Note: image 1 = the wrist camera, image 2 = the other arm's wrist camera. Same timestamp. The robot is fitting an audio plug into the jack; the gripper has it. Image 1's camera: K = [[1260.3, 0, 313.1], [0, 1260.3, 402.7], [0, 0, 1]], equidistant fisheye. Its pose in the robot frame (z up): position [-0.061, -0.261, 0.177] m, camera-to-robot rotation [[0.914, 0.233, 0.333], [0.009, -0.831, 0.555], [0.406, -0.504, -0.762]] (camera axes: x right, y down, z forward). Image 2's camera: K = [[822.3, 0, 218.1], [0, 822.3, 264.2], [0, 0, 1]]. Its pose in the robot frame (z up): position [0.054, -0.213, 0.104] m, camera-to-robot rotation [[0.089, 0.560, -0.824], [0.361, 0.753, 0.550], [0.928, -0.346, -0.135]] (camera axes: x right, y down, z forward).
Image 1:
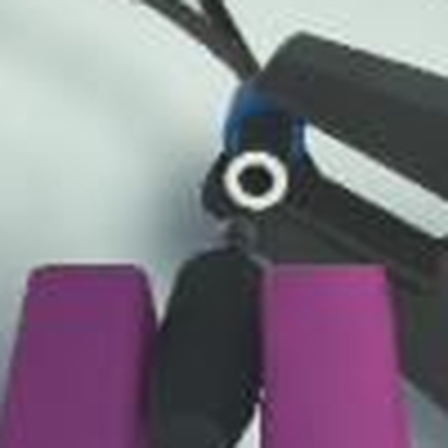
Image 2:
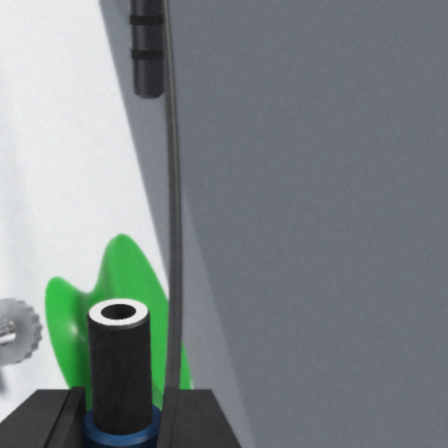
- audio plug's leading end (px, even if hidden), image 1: (238, 230)
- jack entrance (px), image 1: (256, 180)
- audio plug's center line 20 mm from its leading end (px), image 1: (215, 328)
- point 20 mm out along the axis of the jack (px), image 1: (244, 251)
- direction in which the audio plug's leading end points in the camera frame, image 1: [0.04, -0.52, 0.85]
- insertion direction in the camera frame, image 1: [0.02, -0.52, 0.85]
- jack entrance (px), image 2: (118, 311)
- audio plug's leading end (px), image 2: (148, 96)
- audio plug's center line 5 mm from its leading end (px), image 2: (147, 49)
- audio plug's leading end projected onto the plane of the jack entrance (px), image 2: (153, 304)
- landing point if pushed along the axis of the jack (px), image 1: (254, 142)
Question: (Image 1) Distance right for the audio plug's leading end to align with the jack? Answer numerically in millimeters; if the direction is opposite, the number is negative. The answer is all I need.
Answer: 0.9
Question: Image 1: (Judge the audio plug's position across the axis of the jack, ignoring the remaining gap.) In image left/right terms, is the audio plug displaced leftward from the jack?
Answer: Yes
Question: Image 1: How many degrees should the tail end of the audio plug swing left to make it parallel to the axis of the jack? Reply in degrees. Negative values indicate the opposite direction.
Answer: -1
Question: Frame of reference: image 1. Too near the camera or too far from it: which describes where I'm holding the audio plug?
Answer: Too near the camera.
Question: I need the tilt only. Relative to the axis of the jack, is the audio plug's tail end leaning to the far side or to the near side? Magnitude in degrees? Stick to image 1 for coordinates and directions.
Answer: 0°
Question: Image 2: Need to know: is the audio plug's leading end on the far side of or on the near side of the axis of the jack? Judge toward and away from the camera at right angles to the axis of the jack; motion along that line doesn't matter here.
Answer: far side
